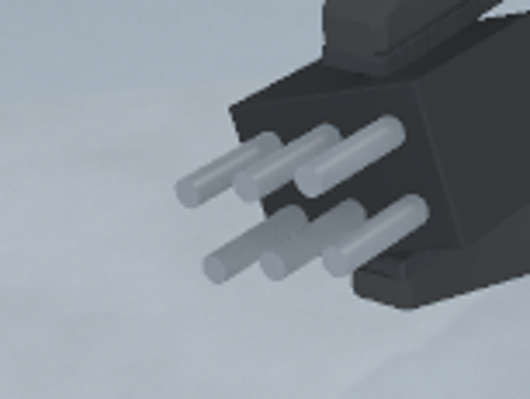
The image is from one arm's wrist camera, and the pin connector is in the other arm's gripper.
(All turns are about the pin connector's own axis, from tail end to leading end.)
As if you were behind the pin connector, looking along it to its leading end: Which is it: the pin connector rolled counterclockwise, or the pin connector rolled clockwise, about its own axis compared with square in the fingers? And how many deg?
17° clockwise
